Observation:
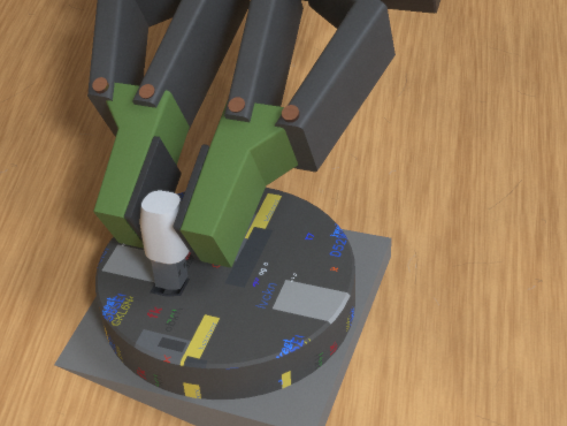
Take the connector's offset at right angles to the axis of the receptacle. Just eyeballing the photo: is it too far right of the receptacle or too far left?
It's too far right.
